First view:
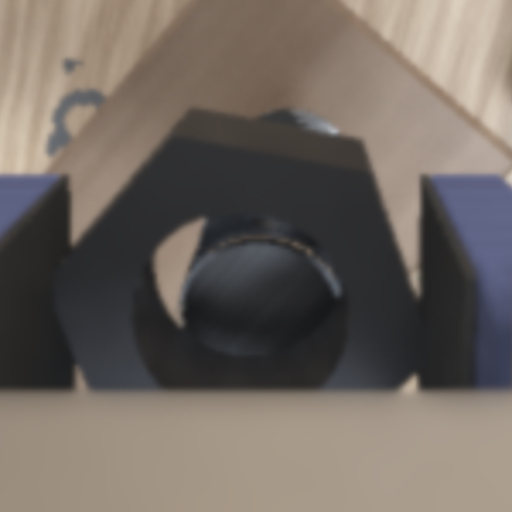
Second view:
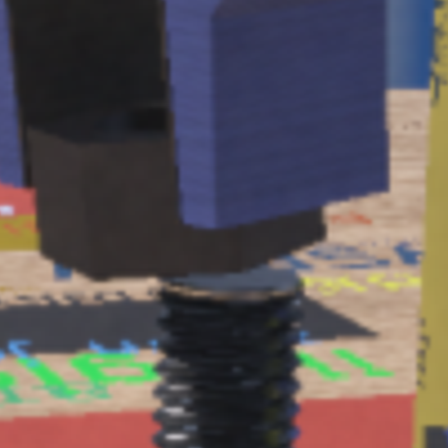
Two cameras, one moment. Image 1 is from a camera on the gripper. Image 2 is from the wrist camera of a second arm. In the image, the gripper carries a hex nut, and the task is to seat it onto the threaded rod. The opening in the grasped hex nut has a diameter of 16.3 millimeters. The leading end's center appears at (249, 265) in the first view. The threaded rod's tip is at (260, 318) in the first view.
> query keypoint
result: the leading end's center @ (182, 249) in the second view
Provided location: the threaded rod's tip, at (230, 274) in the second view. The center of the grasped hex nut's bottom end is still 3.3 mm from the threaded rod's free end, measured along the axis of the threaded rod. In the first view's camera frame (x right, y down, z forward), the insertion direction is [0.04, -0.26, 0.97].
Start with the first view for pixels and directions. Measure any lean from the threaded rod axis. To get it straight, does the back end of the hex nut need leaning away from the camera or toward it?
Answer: Away from the camera
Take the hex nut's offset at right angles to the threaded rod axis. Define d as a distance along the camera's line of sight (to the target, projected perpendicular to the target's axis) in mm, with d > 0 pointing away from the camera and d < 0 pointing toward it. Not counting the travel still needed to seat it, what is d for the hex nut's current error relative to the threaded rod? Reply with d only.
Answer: -6.3
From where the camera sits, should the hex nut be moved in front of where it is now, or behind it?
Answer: behind
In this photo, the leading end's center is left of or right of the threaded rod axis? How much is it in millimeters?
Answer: left, 1.9 mm
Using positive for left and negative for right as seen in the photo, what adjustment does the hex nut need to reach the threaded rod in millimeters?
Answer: -1.9 mm
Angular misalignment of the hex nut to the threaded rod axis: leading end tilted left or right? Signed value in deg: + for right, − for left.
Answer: -1
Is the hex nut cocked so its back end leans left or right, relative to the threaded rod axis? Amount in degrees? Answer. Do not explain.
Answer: right, 1°
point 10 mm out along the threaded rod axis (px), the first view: (250, 372)
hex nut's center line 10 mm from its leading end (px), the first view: (243, 303)
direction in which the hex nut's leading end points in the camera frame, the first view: [0.00, -0.15, 0.99]
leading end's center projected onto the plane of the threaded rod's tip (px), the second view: (181, 281)
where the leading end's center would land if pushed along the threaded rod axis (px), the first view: (253, 251)
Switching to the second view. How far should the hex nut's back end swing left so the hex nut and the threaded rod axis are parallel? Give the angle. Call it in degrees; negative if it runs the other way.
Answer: -6
